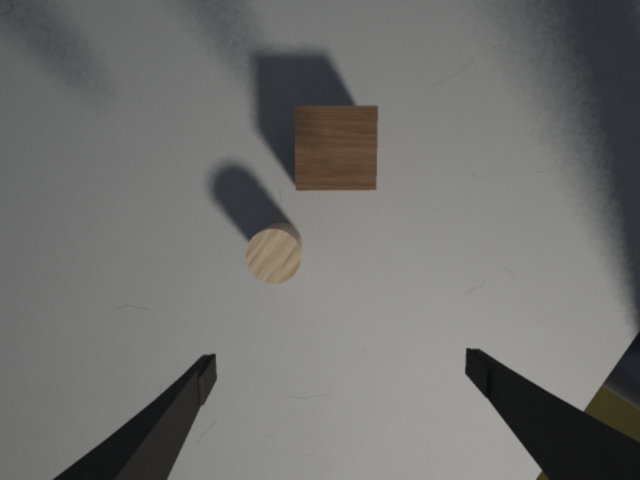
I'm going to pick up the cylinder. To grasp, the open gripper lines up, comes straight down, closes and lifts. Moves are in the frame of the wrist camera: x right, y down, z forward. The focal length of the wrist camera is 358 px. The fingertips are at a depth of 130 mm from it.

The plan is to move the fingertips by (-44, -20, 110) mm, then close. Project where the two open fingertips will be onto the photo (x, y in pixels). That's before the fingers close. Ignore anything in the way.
(198, 278) and (333, 276)

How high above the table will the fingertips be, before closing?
33 mm

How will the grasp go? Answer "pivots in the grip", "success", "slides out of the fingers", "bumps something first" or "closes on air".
slides out of the fingers

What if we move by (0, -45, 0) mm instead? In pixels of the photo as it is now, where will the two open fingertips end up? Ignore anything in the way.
(216, 240) and (465, 236)

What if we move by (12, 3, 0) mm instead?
(251, 374) and (499, 368)
